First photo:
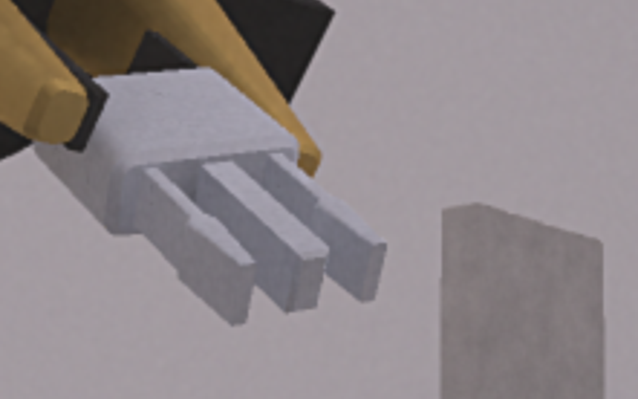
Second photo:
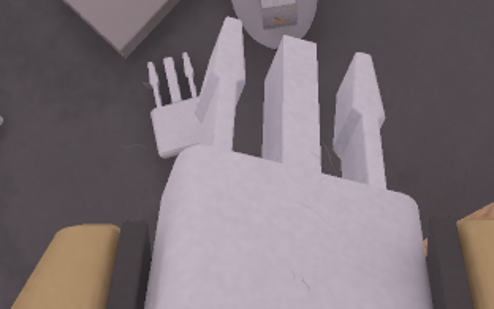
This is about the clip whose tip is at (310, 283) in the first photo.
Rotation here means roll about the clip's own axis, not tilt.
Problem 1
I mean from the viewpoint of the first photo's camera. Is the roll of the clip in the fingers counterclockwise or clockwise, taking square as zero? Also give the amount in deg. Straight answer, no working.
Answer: 19 degrees counterclockwise
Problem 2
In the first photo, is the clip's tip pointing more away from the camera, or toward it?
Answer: toward
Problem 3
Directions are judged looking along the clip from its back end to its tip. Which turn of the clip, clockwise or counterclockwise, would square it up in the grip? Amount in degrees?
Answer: 19 degrees counterclockwise
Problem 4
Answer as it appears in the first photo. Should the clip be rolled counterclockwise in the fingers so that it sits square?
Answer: no
